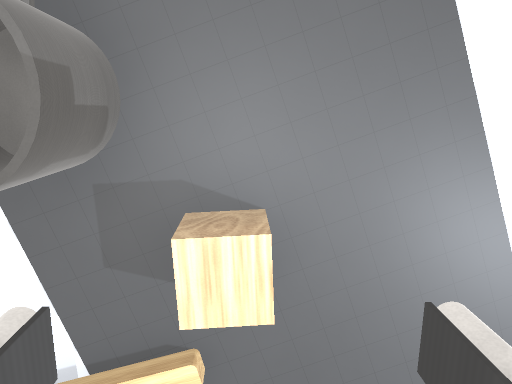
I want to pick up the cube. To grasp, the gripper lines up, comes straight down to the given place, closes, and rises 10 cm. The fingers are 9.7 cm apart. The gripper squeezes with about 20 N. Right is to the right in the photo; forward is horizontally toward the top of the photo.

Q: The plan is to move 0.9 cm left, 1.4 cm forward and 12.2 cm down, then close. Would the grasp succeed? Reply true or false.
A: false
